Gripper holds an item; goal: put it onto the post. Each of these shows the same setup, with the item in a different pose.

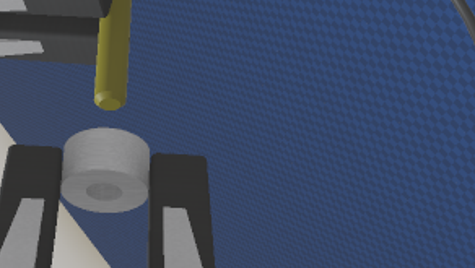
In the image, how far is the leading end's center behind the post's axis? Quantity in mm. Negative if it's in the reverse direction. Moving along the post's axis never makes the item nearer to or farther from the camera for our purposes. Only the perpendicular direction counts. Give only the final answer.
0.0
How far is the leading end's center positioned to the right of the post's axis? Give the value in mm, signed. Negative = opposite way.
0.0

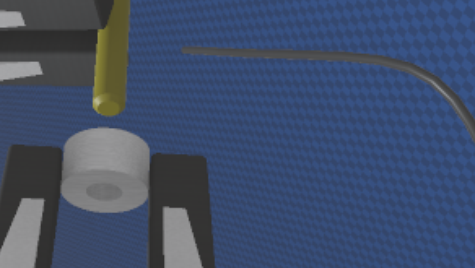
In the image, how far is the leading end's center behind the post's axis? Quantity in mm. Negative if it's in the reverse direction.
+3.3

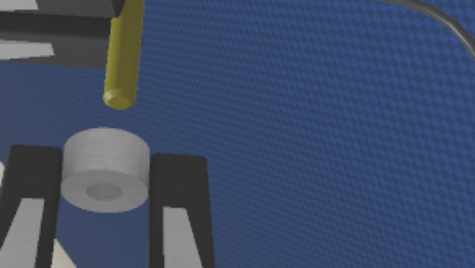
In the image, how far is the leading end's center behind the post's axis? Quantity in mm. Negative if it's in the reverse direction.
+3.3
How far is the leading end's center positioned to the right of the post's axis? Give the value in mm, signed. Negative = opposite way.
-1.5

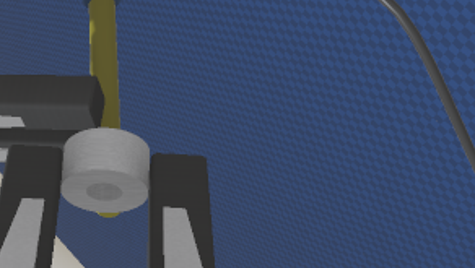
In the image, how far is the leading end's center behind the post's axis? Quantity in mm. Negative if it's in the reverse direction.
-27.5
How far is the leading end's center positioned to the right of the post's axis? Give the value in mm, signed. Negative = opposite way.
0.0

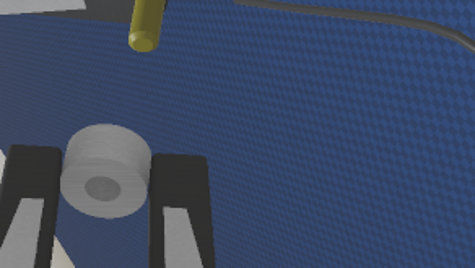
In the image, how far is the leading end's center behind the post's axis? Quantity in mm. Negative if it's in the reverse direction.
-0.8
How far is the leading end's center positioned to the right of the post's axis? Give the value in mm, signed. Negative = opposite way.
-2.7

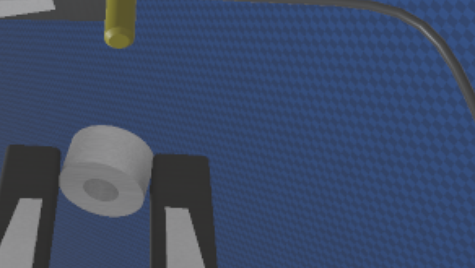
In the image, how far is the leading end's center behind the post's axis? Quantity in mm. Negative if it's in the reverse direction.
0.0
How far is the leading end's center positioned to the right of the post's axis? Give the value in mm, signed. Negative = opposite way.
+0.1

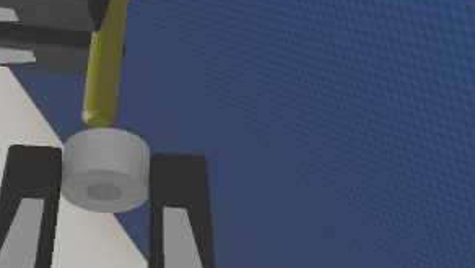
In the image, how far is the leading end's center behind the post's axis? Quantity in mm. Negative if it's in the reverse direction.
+1.2
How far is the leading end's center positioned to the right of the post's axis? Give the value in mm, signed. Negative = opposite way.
+2.3

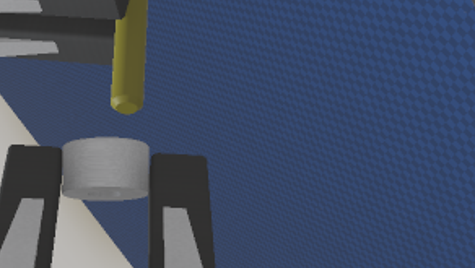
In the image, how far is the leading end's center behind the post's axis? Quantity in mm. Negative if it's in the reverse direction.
-1.3
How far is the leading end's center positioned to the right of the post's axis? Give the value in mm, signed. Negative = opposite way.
-3.6
